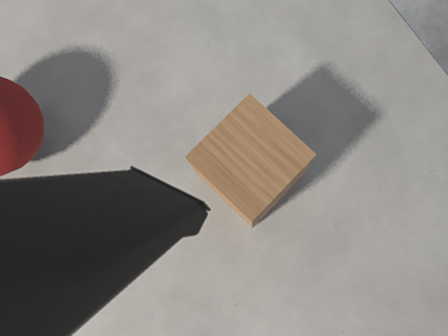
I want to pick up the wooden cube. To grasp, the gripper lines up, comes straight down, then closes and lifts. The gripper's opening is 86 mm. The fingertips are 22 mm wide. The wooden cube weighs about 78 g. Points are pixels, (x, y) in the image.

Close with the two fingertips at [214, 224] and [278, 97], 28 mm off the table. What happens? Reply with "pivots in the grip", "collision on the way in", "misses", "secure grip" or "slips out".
secure grip
